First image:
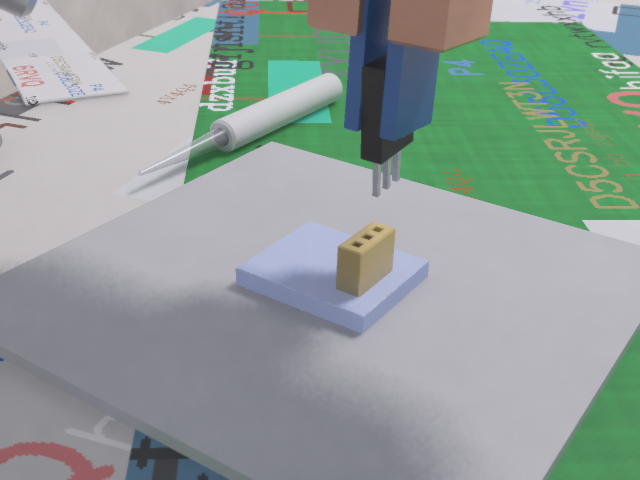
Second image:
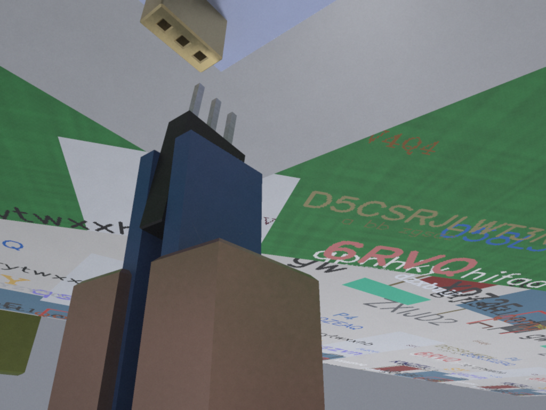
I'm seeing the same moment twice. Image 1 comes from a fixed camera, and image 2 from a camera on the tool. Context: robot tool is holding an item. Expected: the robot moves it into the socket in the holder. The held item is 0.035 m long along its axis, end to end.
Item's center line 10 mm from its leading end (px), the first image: (387, 153)
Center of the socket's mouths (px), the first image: (367, 236)
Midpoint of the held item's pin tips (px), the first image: (386, 187)
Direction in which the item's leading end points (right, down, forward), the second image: [0.08, -0.85, 0.52]
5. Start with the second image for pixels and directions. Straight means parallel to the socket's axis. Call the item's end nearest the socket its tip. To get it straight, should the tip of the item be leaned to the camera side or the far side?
Lean it 2° to the camera side.
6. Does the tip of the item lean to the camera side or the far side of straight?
It leans to the far side, by 2°.
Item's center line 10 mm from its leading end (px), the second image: (209, 135)
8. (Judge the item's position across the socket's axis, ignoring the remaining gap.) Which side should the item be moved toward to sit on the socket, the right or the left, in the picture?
left
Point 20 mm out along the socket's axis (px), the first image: (371, 164)
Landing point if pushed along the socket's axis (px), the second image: (220, 69)
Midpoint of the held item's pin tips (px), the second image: (216, 101)
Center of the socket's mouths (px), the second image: (182, 42)
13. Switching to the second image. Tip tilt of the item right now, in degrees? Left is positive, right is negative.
-3°
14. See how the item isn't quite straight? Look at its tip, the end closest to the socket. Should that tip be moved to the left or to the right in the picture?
Left
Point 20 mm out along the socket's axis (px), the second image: (168, 114)
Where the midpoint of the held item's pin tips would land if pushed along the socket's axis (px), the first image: (383, 220)
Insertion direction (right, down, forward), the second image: [0.04, -0.88, 0.48]
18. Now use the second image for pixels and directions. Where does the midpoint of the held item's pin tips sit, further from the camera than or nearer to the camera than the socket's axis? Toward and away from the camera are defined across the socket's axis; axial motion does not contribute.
Further
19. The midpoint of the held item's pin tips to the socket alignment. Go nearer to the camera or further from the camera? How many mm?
Nearer, 5.3 mm
